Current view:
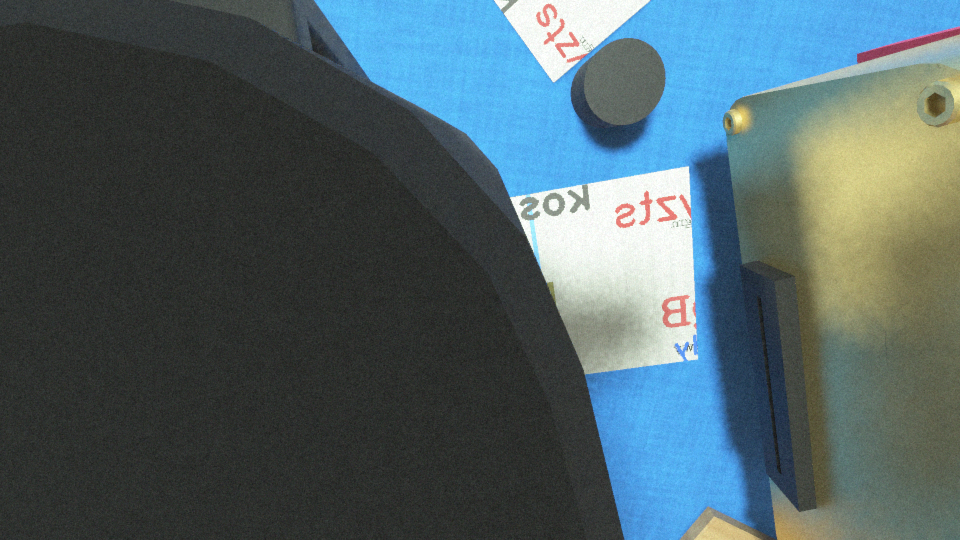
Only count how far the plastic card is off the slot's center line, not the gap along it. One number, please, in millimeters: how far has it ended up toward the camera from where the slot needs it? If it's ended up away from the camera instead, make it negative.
+10.7 mm
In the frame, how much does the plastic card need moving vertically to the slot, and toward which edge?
35.4 mm, toward the bottom edge
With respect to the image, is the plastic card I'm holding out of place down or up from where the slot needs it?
up
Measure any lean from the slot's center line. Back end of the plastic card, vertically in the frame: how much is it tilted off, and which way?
6°, up
